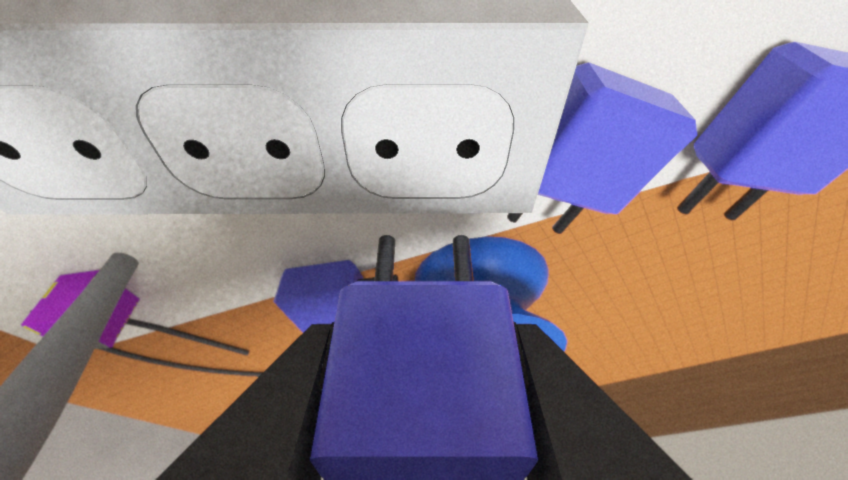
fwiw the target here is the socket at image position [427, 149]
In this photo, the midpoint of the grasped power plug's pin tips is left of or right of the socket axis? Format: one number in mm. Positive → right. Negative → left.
-1
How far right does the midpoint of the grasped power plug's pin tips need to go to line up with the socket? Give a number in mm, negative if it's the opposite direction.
+1
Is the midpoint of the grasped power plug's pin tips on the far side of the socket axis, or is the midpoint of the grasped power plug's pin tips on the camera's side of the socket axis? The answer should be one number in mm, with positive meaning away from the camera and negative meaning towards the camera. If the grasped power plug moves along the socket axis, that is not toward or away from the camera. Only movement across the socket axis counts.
+21
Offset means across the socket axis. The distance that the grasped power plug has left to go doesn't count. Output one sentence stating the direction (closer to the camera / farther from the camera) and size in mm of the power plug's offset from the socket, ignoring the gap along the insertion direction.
The power plug is 21 mm farther from the camera.
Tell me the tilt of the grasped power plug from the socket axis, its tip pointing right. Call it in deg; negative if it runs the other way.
0
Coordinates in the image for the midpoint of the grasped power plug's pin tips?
(424, 239)
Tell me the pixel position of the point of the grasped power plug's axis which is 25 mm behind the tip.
(424, 326)
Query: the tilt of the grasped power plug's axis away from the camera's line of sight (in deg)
48
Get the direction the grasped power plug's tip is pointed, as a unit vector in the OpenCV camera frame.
[0.00, -0.75, 0.66]
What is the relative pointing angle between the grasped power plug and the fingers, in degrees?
6
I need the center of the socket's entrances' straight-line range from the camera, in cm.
9.0 cm
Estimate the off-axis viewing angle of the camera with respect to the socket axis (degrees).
35
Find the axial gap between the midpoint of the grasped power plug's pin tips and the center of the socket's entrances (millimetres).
10
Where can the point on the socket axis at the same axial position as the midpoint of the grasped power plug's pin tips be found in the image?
(427, 175)
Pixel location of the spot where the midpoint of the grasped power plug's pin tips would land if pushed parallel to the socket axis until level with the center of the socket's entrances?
(423, 213)
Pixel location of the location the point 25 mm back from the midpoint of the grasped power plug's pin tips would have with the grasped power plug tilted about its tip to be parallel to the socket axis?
(424, 326)
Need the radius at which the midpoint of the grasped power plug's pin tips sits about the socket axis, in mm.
21
